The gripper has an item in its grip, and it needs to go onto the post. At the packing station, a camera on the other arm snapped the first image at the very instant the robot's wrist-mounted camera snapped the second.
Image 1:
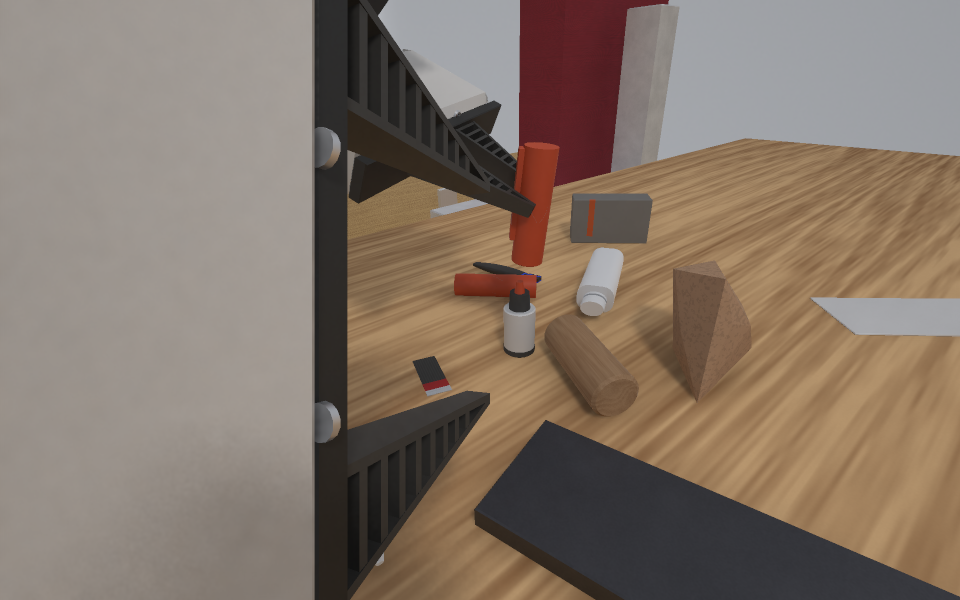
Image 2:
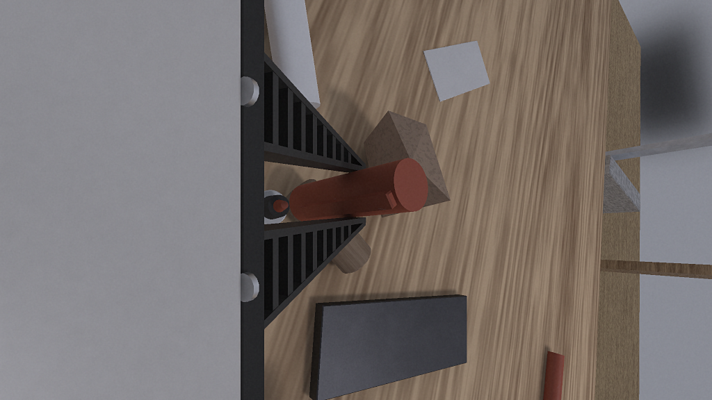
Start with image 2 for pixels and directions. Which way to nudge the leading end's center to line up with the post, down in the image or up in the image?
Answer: Up
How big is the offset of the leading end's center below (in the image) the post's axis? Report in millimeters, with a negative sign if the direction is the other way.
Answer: 1
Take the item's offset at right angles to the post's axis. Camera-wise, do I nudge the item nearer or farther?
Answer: nearer
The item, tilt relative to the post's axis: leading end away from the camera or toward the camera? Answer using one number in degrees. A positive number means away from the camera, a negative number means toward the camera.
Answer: -6
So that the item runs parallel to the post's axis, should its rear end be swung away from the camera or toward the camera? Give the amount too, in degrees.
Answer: Toward, 6°
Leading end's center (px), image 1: (526, 260)
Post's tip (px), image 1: (519, 281)
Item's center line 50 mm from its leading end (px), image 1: (539, 161)
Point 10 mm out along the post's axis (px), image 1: (520, 263)
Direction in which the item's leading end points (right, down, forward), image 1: [-0.06, 0.87, 0.49]
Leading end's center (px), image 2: (305, 203)
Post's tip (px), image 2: (284, 204)
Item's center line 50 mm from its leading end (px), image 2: (394, 187)
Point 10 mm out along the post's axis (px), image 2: (294, 203)
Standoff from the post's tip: 13 mm
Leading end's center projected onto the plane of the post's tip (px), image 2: (292, 205)
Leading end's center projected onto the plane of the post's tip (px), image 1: (526, 282)
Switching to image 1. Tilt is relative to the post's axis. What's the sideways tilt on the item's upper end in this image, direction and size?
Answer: Right, 6°
